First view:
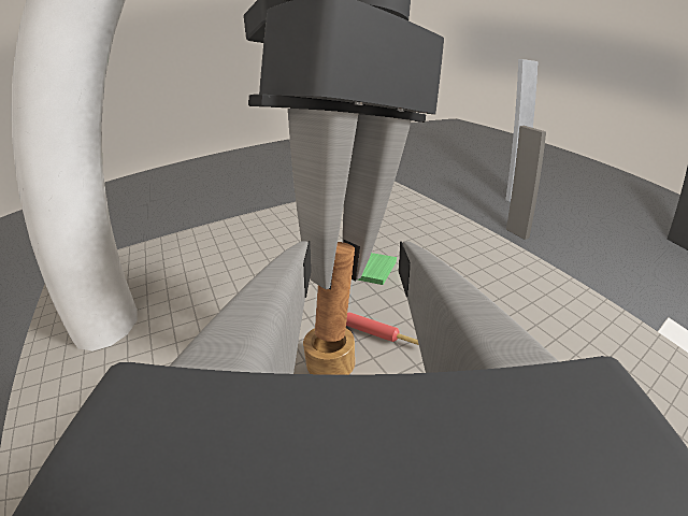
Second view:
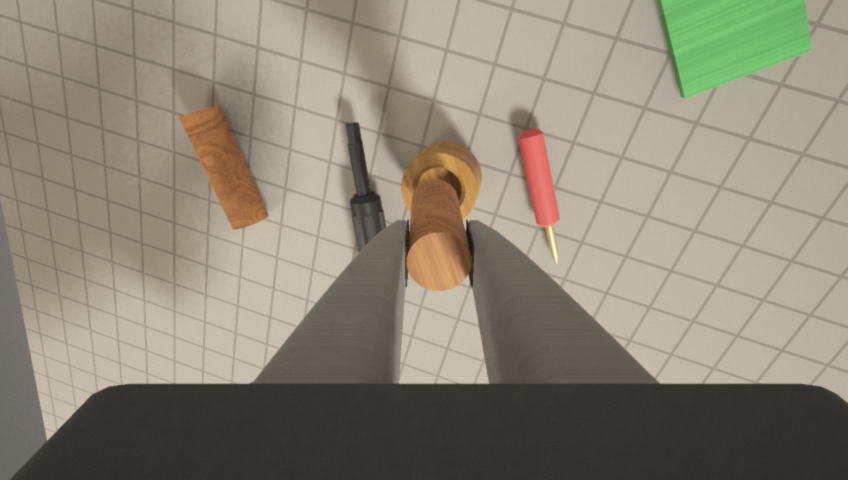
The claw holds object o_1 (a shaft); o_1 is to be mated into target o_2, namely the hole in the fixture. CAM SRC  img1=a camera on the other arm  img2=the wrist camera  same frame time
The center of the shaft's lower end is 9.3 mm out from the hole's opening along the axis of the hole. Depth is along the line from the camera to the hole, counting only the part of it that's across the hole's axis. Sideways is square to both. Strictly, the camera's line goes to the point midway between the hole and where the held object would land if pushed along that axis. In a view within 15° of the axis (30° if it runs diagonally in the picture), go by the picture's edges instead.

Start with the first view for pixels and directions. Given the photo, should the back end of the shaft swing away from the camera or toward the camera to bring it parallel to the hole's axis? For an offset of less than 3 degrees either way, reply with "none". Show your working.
Tip at [329, 332]
50 mm back along its center line: [335, 269]
If it were straight, that would be at [324, 274]
The difference has a component of 5.8 px away from the camera
At about 0.84 px/mm, that's 5.8 / 0.84 = 6.9 mm
Its back end leans asin(6.9 / 50) = 8° that way, so its tip points toward the camera
So: toward

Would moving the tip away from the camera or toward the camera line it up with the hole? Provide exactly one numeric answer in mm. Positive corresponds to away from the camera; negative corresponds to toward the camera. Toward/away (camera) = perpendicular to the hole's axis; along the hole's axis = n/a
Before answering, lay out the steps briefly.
The first view: tip at [329, 332], hole at [328, 340]
The second view: tip at [434, 201], hole at [438, 190]
Let g be the gap along the axis, d the offset away from the first view's camera, and s the offset to the right in the first view
s ≈ 1.4 mm
In the first view it looks 5.5 mm out along the axis: 0.73 g + 0.68 d = 5.5
In the second view it looks 5.2 mm out along the axis: 0.35 g - 0.93 d + 0.15 s = 5.2
Solving: g = 9.3 mm, d = -1.9 mm
So: 1.9

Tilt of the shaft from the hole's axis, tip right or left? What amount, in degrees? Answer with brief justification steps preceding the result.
Tip at [329, 332]
50 mm back along its center line: [335, 269]
If it were straight, that would be at [324, 274]
The difference has a component of 11.6 px right
At about 1.55 px/mm, that's 11.6 / 1.55 = 7.5 mm
Its back end leans asin(7.5 / 50) = 9° that way, so its tip points left
So: 9 degrees left
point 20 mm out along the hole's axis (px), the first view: [326, 319]
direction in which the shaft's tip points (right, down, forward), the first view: [-0.09, 0.92, 0.37]
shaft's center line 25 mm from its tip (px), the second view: [436, 220]
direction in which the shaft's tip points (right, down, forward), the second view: [0.00, -0.39, 0.92]
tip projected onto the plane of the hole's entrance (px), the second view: [438, 195]
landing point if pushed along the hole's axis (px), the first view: [330, 342]

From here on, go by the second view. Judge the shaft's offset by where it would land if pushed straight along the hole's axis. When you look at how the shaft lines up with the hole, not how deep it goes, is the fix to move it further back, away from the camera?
No

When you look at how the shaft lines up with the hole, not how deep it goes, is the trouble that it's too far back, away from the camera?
Yes

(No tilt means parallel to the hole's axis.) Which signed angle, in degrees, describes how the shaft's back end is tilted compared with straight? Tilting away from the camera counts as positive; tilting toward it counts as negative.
-7°

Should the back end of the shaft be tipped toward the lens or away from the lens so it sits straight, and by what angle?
Away from the lens, 7°
